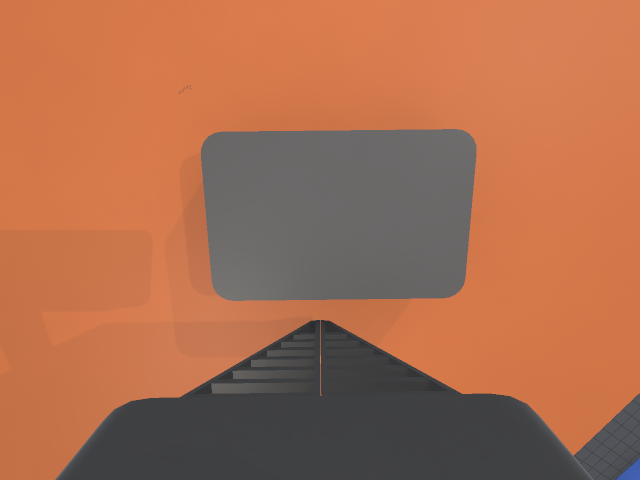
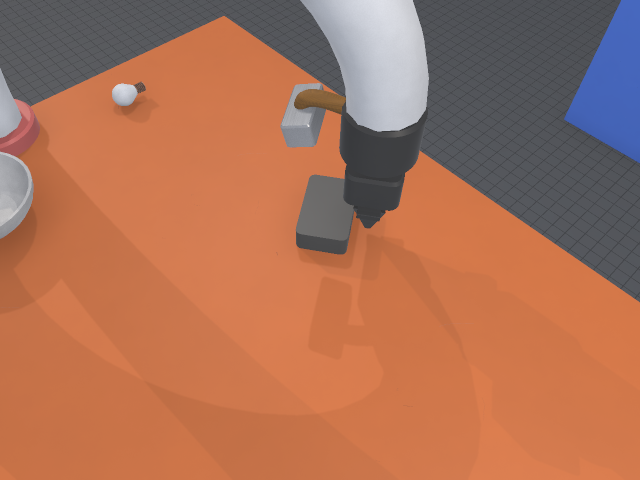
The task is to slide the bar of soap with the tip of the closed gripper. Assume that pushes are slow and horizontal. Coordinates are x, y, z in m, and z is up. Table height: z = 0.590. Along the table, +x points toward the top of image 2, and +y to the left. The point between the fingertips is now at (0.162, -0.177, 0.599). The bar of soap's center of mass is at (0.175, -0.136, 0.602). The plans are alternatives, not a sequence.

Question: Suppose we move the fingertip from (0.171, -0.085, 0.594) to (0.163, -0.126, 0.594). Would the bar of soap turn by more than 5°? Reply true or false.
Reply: true

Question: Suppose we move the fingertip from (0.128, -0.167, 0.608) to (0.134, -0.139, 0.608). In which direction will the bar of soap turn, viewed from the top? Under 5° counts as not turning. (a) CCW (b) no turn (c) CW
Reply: c

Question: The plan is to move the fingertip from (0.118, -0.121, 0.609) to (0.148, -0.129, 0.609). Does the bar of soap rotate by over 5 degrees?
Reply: No.

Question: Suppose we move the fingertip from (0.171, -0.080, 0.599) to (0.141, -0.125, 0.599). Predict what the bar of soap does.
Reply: It slides, and turns counterclockwise by about 30° (seen from above).

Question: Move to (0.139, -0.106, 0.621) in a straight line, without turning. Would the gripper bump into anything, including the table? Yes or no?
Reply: Yes

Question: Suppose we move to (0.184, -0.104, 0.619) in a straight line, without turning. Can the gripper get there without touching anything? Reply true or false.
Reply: false

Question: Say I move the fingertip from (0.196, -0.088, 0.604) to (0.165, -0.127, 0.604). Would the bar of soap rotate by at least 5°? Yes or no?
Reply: Yes

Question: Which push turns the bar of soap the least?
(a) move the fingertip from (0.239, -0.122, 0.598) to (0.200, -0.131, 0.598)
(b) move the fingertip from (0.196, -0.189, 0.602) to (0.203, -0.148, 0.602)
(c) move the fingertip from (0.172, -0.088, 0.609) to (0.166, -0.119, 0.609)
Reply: (a)

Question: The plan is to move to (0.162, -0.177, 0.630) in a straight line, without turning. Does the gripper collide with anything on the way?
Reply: No

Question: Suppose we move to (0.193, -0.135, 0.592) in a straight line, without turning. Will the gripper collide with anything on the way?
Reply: Yes.

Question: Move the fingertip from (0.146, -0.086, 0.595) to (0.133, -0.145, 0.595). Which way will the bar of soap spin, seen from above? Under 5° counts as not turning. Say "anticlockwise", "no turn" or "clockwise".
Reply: anticlockwise
